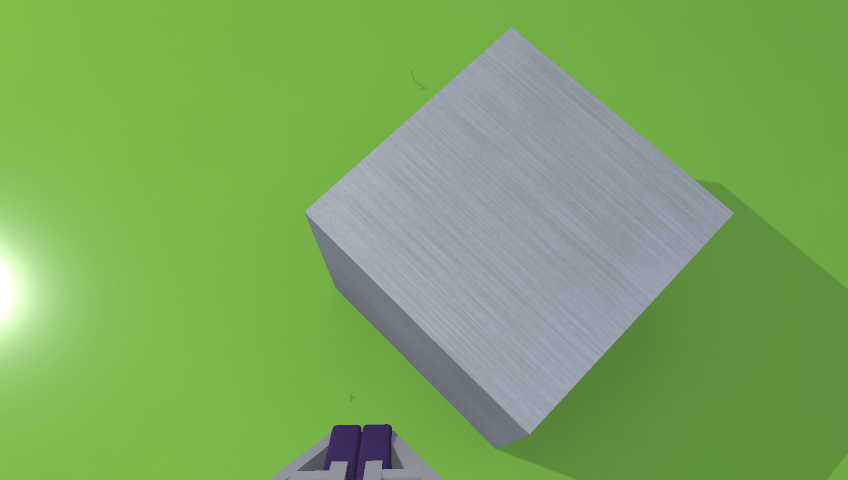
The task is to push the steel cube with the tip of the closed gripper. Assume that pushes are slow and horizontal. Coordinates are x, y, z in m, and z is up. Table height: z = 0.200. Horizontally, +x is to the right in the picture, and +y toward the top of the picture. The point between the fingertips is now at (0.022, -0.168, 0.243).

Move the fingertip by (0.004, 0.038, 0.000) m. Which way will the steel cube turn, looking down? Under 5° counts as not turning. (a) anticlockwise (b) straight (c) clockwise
c

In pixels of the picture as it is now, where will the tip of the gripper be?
(388, 267)

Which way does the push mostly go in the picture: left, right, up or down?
up

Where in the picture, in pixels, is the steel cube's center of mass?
(502, 256)

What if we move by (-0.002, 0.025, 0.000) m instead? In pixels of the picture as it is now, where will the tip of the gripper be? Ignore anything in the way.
(355, 333)

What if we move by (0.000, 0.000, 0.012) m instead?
(358, 457)

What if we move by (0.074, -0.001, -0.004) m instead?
(738, 467)

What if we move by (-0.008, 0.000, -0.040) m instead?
(340, 464)
